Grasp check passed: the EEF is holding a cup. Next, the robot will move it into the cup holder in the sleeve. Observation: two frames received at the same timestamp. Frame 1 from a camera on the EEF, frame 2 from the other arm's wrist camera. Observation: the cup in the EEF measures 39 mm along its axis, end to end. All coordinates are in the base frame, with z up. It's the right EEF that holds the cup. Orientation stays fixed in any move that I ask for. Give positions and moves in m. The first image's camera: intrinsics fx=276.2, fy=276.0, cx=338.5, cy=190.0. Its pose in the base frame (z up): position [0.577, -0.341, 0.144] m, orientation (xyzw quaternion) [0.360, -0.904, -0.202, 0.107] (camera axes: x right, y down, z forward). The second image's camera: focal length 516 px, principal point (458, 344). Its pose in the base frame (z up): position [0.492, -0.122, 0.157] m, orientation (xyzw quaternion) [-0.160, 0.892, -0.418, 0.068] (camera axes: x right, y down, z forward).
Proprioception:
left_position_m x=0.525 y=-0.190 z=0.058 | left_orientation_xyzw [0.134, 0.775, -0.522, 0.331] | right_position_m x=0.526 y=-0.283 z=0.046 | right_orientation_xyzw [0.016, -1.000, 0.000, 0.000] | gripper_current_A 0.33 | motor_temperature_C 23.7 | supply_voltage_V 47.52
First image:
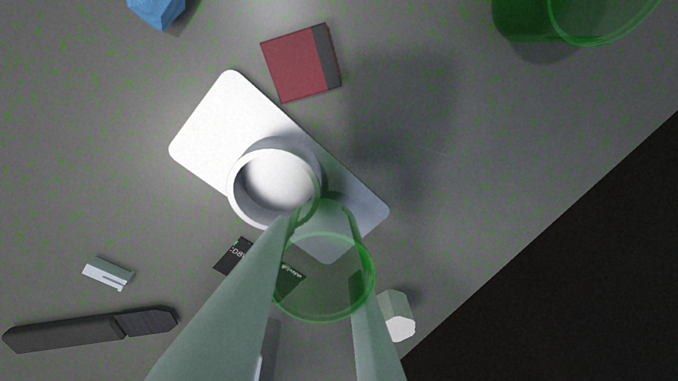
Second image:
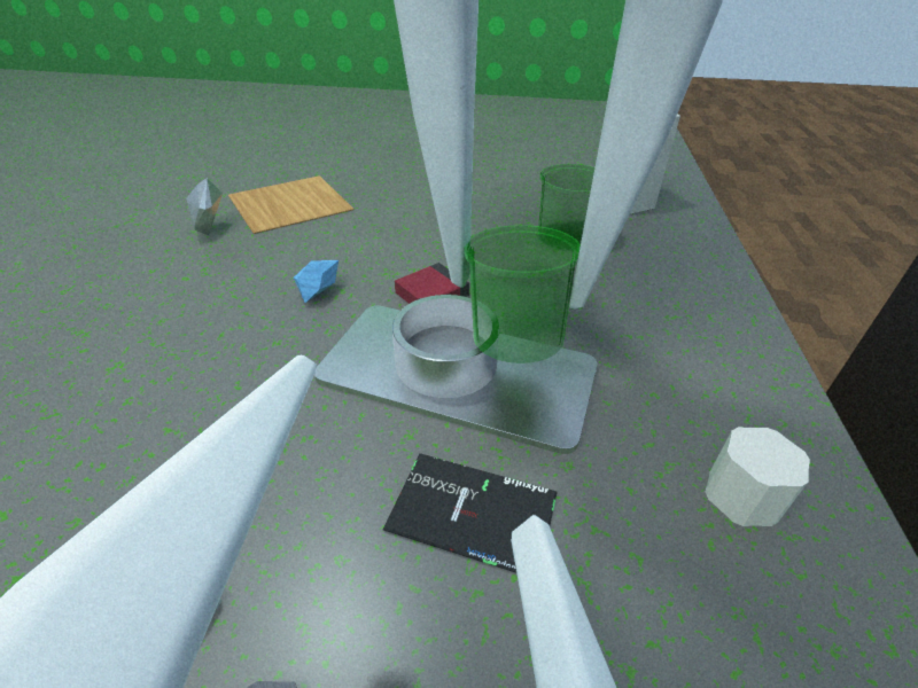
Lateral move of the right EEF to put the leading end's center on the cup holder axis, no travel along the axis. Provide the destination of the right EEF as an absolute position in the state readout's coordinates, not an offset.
x=0.557 y=-0.282 z=0.046
